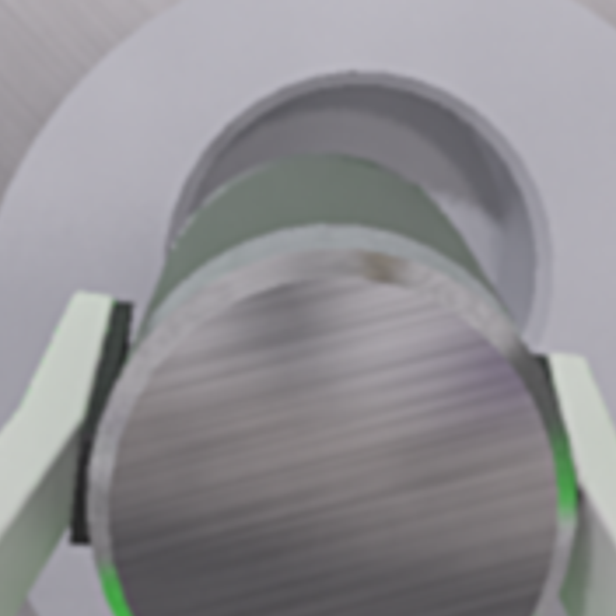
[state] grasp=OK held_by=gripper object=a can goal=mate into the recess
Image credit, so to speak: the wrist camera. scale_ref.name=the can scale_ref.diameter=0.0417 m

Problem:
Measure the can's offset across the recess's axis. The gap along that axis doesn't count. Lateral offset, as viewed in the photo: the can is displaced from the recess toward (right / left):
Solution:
Left
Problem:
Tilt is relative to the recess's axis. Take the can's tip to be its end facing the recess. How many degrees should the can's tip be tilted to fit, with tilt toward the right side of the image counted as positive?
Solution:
-2.0°
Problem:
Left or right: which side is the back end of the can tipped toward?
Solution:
Left
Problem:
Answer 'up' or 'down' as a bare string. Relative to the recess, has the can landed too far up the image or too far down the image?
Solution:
down
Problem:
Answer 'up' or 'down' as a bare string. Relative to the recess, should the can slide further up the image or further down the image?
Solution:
up
